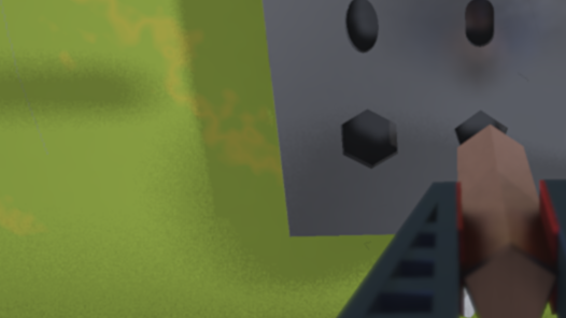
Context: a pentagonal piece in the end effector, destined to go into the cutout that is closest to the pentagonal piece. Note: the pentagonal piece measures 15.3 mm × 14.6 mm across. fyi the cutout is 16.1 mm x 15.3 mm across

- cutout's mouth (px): [480, 136]
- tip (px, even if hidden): [490, 156]
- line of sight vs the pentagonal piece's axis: 22°
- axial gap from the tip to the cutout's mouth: 41 mm
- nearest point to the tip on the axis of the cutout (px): [488, 195]
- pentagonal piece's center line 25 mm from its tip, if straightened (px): [497, 202]
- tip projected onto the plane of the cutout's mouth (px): [482, 104]
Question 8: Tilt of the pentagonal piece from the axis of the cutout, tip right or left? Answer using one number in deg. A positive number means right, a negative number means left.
0
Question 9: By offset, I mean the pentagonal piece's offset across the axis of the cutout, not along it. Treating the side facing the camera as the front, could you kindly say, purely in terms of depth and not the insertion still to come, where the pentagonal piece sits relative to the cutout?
In front of it
